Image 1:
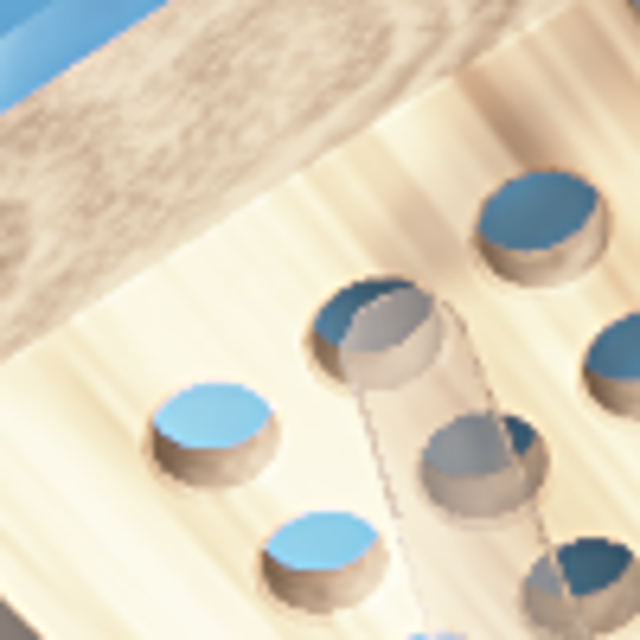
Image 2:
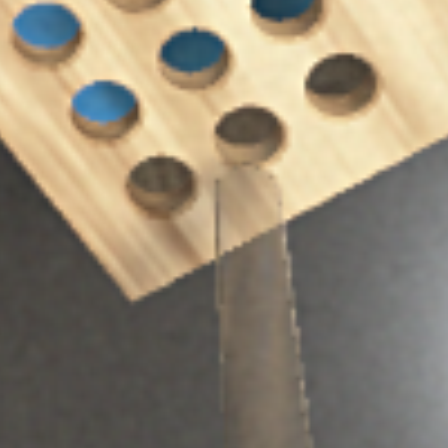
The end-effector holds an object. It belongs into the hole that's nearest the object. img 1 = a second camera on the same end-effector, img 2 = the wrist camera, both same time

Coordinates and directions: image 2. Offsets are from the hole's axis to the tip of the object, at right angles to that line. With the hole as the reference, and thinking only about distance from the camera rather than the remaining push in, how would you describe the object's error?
Further from the camera than the target

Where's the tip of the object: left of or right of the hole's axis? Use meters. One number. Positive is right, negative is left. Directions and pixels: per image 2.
-0.002

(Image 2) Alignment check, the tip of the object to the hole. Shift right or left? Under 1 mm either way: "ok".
Right

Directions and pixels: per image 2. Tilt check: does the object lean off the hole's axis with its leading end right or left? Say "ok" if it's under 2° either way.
Right

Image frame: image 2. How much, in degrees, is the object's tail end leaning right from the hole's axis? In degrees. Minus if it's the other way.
-4

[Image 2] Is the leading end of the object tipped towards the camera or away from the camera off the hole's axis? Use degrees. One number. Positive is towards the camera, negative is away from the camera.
-1
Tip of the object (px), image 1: [402, 340]
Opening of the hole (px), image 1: [378, 340]
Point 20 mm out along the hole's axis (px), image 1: [413, 510]
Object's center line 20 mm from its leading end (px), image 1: [465, 517]
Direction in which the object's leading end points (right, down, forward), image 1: [-0.12, -0.44, 0.89]
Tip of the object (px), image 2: [246, 189]
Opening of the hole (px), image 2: [249, 138]
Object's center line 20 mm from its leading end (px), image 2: [253, 280]
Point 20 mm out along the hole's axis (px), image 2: [268, 222]
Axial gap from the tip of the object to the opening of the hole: 0.006 m
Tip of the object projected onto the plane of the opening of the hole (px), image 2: [240, 164]
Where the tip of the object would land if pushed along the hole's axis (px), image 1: [391, 290]
